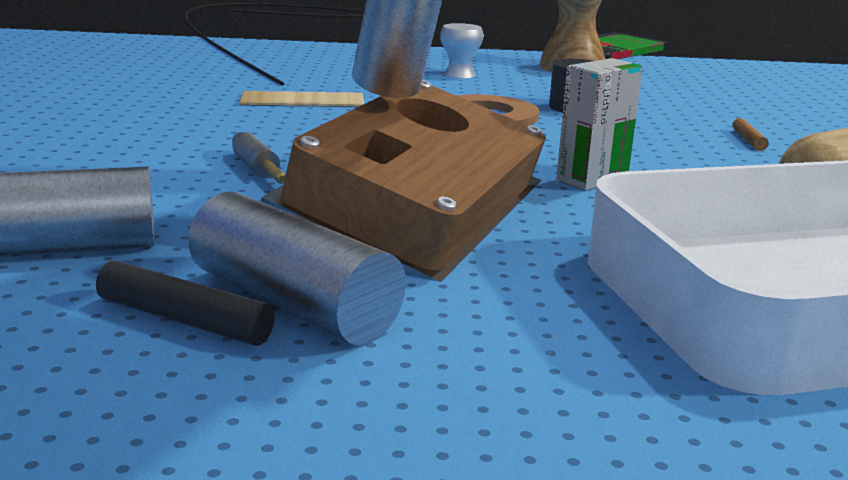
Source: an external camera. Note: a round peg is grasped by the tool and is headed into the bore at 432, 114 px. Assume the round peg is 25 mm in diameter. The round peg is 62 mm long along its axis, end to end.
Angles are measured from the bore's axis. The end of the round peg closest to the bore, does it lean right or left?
It leans right.
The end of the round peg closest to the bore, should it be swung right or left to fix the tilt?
It should be swung left.
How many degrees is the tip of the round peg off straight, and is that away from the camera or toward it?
7°, away from the camera
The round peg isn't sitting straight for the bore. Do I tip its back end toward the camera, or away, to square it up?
Away
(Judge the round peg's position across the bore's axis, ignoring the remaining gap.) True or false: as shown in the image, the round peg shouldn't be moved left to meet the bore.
True
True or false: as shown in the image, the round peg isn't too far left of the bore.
False
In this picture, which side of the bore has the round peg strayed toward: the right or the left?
It has strayed toward the left.
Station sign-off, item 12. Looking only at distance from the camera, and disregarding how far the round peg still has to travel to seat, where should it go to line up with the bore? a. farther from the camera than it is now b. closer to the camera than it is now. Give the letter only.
a
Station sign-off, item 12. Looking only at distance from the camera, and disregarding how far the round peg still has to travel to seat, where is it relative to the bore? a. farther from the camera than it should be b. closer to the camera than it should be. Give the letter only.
b
